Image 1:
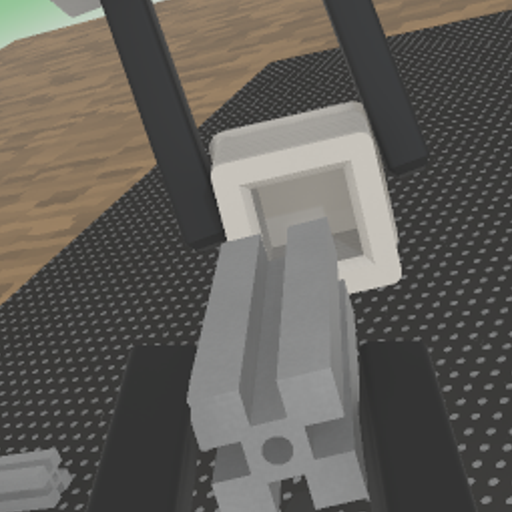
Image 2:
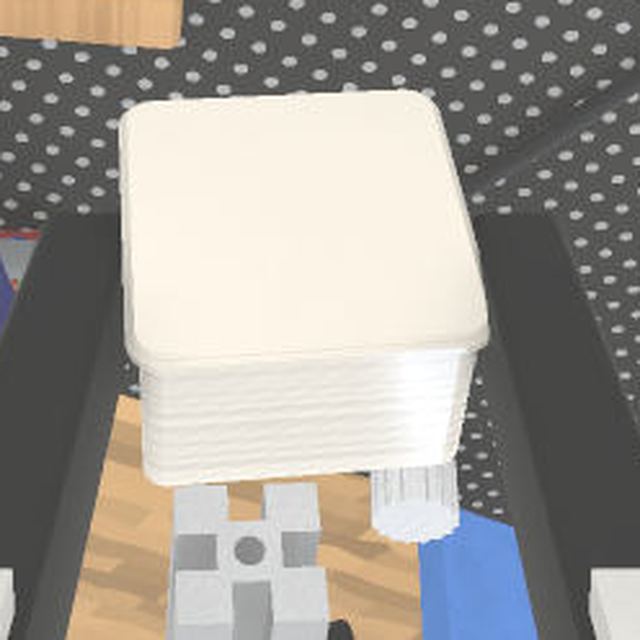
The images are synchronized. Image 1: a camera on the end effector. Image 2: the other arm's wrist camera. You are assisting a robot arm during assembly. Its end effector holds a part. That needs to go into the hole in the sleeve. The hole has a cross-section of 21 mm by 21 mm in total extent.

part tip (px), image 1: (288, 279)
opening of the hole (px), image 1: (307, 225)
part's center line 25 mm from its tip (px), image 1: (284, 337)
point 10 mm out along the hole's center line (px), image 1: (309, 241)
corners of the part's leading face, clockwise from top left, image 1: (221, 243), (326, 216), (354, 314), (251, 339)
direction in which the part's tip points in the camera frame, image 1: [0.01, -0.26, 0.96]
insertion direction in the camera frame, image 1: [-0.03, -0.26, 0.97]
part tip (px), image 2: (249, 550)
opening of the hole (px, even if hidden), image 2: (287, 343)
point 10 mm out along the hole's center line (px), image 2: (283, 394)
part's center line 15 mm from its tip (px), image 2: (242, 609)
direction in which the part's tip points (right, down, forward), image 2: [0.09, -0.80, -0.59]
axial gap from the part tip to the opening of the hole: 39 mm
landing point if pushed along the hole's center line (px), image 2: (258, 373)
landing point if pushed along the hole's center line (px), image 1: (286, 212)
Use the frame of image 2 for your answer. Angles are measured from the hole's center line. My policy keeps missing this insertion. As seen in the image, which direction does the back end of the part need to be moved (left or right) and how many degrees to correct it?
Right, 2 degrees
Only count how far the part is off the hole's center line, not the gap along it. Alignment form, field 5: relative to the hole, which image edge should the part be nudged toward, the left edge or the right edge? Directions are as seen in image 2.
Right edge
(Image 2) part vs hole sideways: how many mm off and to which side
3 mm, left
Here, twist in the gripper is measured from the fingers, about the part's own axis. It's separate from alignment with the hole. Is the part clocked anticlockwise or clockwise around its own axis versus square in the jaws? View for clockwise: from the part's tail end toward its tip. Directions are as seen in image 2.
anticlockwise
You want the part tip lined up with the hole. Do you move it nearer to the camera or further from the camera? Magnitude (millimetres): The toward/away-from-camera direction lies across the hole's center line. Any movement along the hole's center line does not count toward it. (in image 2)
5 mm further
